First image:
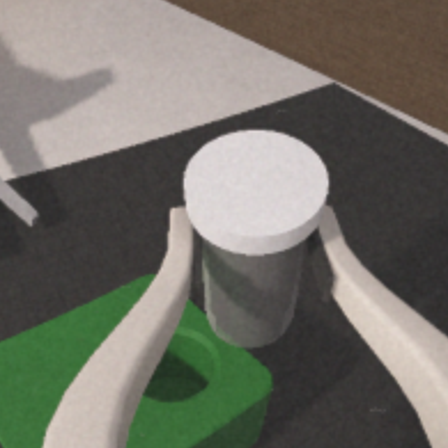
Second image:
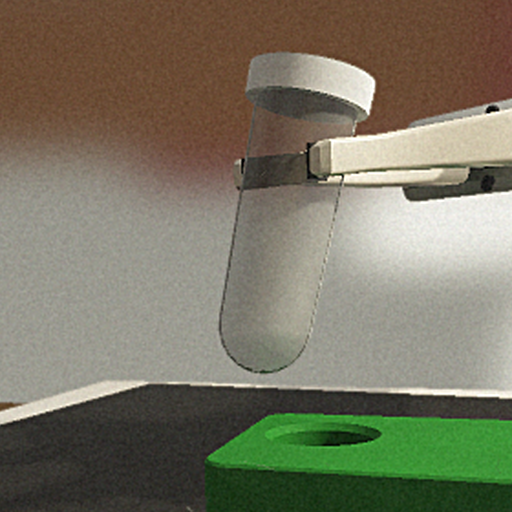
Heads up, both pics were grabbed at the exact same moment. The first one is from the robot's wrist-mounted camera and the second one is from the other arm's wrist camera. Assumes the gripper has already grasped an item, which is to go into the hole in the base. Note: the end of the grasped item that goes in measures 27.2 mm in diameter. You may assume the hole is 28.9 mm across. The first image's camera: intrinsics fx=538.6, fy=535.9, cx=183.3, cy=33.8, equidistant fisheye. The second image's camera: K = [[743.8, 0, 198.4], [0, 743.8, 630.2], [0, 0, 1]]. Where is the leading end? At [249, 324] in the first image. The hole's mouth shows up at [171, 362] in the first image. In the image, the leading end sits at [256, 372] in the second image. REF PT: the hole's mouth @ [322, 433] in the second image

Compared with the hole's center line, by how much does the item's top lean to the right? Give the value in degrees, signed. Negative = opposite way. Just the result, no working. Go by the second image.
11
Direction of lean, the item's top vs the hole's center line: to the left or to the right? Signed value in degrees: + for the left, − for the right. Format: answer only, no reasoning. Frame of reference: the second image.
-11
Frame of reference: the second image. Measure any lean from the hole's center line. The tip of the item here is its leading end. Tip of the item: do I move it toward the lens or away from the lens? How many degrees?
Away from the lens, 3°
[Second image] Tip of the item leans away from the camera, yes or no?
No
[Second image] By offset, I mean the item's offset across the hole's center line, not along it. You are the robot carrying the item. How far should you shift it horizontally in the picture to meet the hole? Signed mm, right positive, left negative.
+19.7 mm
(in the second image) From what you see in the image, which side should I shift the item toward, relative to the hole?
The right
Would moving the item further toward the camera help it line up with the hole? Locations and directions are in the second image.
Yes
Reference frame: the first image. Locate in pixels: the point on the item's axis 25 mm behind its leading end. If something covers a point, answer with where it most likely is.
[251, 287]
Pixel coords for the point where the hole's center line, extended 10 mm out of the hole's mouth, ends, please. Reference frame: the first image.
[171, 346]
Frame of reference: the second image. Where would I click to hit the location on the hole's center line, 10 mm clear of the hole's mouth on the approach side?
[324, 397]
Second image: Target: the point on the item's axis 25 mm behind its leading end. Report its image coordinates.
[273, 281]
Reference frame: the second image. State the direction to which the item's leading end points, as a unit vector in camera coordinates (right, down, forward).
[-0.17, 0.90, 0.41]
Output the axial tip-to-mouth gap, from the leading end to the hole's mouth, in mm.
15.0 mm
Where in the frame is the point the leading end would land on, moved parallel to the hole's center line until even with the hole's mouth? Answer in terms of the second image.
[256, 423]
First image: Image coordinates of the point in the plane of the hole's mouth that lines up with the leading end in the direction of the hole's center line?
[245, 349]
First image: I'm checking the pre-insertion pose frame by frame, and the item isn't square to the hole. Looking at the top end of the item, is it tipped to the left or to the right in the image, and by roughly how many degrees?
To the left, about 3°
